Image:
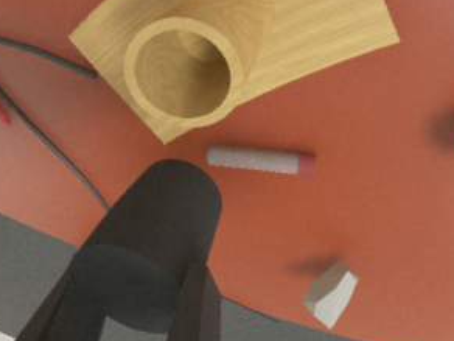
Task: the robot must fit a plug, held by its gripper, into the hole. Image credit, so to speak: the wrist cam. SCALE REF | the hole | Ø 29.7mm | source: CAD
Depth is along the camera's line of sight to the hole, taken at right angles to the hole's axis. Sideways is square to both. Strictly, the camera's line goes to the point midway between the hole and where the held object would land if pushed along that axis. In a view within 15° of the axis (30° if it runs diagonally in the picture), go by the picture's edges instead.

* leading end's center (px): (179, 198)
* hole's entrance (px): (180, 76)
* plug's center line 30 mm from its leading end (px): (138, 275)
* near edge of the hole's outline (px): (202, 35)
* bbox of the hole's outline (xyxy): [134, 29, 230, 118]
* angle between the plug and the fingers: 5 degrees
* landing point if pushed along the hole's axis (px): (199, 148)
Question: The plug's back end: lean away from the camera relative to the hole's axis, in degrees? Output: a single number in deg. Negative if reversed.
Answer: -9
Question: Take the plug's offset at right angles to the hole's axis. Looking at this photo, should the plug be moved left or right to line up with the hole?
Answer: It should be moved left.
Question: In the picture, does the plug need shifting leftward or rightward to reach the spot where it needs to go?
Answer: It needs shifting leftward.
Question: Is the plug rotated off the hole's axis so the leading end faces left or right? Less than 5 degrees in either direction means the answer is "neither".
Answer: right
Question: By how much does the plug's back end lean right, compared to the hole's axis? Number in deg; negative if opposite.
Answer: -8
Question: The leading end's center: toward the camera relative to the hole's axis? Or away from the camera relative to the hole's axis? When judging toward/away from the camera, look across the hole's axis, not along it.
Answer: away
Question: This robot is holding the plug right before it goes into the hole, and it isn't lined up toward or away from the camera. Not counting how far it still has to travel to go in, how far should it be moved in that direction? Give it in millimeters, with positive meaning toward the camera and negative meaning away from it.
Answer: +21.9 mm
